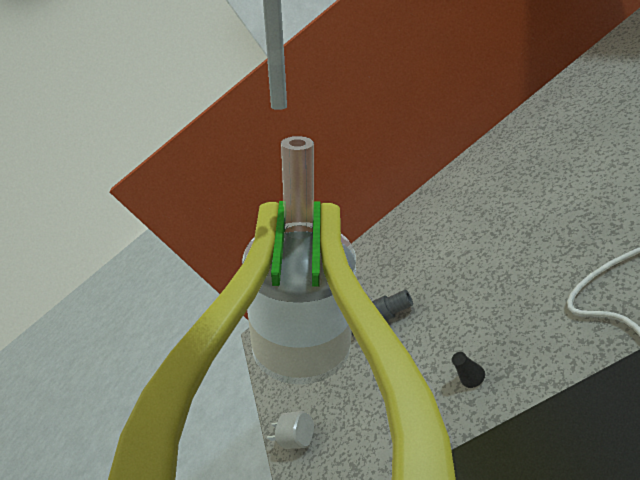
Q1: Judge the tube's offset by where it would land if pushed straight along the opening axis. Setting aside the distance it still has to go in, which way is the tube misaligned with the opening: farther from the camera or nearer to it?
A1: Nearer
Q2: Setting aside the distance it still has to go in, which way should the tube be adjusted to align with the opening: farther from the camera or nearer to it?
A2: Farther
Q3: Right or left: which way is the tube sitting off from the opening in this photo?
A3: left
